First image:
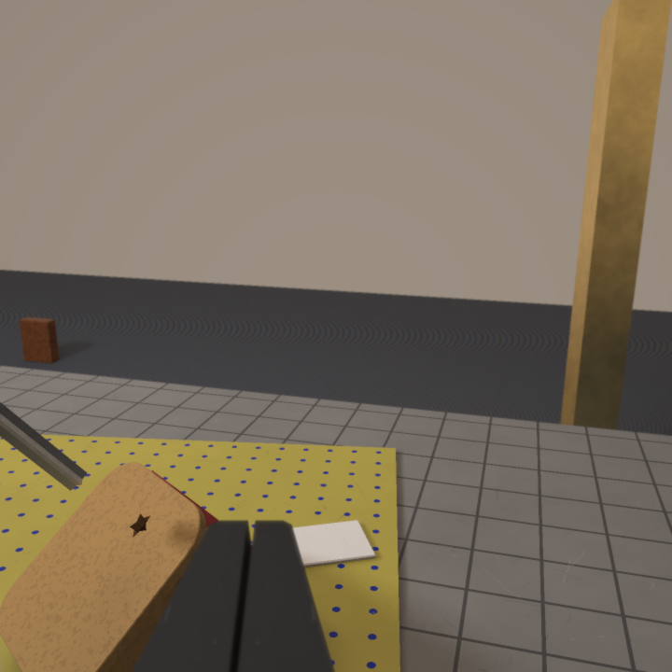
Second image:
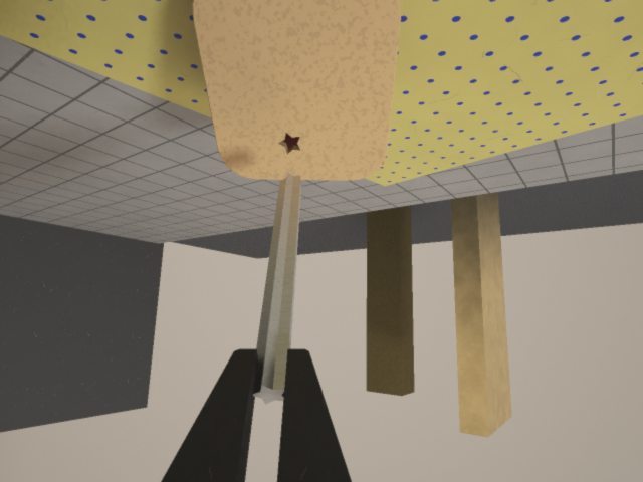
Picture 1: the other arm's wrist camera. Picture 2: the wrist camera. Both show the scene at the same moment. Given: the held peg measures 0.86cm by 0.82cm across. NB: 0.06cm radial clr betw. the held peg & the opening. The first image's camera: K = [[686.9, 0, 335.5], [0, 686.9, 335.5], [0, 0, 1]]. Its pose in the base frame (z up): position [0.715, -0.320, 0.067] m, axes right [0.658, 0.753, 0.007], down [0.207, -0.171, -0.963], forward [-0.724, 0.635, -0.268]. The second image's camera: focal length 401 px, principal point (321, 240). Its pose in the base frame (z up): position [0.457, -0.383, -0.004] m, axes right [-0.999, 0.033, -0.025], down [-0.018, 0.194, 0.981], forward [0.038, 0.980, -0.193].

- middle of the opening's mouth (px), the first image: (139, 524)
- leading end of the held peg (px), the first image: (77, 480)
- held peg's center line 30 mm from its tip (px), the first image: (18, 433)
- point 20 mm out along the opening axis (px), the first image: (106, 500)
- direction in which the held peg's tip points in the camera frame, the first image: [0.48, 0.67, 0.57]
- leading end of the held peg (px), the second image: (291, 180)
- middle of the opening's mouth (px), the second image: (290, 143)
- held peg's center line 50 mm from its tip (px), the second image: (282, 276)
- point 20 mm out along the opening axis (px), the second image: (285, 165)
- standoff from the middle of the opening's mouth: 33.1 mm
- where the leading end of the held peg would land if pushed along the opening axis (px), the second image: (299, 142)
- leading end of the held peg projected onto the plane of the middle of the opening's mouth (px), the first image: (135, 521)
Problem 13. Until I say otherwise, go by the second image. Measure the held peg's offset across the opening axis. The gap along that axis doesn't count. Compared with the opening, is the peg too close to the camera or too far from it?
Too close
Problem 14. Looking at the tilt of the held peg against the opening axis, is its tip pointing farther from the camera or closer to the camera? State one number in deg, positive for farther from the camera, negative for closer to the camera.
-2
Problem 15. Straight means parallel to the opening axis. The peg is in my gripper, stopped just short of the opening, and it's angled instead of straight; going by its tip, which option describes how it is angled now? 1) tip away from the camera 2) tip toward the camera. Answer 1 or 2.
2
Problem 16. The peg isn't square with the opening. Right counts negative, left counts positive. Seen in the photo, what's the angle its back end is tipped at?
-3°
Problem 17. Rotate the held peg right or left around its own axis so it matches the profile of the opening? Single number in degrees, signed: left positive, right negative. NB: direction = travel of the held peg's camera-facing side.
1
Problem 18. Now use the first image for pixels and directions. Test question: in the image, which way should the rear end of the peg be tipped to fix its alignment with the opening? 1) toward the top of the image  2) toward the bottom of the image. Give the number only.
2
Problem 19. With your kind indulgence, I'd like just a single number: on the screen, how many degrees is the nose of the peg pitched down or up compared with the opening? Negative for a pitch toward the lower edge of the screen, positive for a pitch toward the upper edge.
-2°
